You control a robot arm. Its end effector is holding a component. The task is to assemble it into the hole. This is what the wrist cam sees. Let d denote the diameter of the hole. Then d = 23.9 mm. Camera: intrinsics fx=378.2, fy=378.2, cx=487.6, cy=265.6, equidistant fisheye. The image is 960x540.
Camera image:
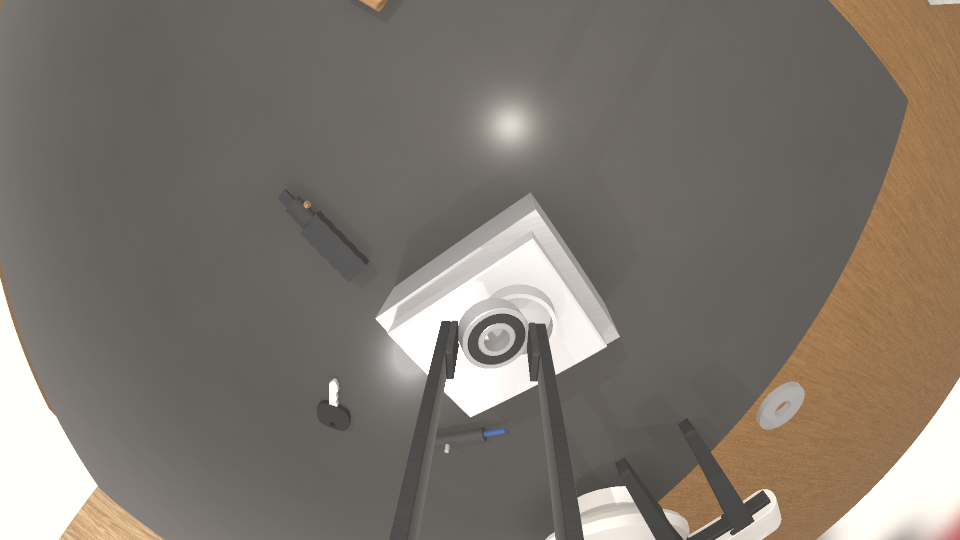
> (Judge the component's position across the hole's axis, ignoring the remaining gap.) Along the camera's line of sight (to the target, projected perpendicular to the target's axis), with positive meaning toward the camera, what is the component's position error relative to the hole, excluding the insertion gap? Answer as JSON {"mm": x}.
{"mm": 3}

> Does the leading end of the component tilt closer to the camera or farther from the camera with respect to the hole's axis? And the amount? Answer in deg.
0°

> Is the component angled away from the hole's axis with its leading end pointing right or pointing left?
Left

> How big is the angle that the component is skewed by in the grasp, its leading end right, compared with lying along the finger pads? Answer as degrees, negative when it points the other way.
-18

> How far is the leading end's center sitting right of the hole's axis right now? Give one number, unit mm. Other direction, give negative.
-10

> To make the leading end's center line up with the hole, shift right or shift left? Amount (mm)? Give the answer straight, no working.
10 mm right
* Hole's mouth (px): (519, 327)
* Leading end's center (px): (490, 328)
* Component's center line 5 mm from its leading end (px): (495, 336)
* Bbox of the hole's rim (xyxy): [485, 297, 552, 354]
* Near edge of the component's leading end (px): (490, 298)
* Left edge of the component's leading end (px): (457, 333)
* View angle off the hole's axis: 32°
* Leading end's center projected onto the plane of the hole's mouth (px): (491, 319)
